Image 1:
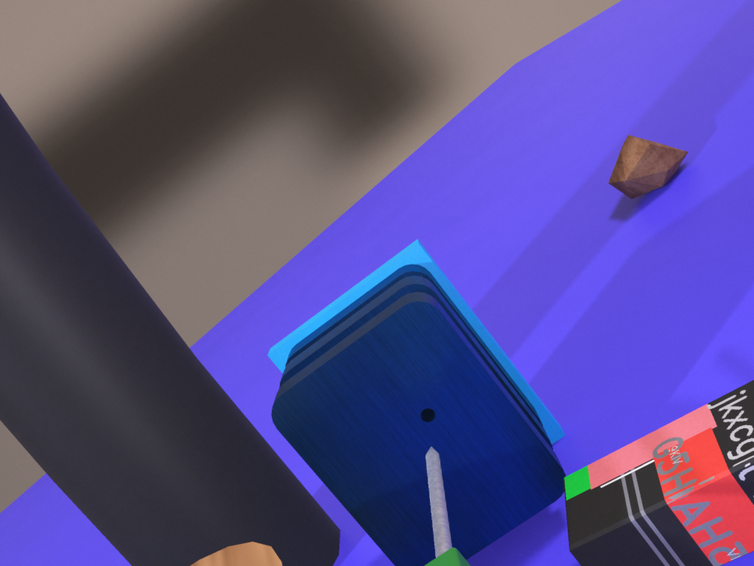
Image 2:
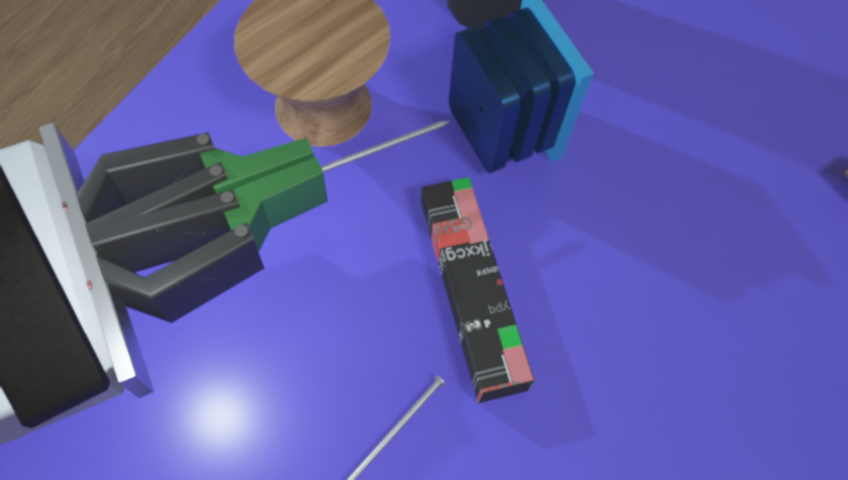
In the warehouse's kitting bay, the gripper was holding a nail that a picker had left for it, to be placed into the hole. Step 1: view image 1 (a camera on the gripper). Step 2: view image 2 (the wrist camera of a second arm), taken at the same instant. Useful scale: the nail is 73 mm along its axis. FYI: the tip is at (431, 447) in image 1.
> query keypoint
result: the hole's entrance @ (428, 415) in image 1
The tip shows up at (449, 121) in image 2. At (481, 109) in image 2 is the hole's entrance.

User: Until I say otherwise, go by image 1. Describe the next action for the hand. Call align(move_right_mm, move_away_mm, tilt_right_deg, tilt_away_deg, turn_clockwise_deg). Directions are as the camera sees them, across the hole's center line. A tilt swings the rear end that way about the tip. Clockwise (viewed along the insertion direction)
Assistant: align(0.2, 0.0, 0, 1, 0)

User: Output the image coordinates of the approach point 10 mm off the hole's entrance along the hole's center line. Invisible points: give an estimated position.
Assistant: (431, 436)

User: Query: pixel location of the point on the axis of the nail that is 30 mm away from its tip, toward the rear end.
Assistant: (441, 532)

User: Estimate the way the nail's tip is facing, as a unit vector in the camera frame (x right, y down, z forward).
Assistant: [0.01, -0.24, 0.97]

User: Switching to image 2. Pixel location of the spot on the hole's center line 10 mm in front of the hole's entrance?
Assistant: (459, 117)

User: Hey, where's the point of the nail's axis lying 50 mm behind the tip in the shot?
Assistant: (336, 163)

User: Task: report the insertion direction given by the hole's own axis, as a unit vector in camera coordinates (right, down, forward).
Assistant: [0.90, -0.38, 0.21]

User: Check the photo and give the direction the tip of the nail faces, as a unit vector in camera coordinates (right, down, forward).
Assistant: [0.90, -0.37, 0.23]

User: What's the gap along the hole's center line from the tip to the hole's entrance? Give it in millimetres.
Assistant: 15 mm

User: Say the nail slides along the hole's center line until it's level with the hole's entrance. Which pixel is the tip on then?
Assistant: (481, 108)

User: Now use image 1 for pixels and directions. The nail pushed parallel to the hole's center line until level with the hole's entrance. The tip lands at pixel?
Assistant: (426, 415)

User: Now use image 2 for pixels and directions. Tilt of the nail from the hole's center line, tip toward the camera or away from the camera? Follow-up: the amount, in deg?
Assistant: away, 1°
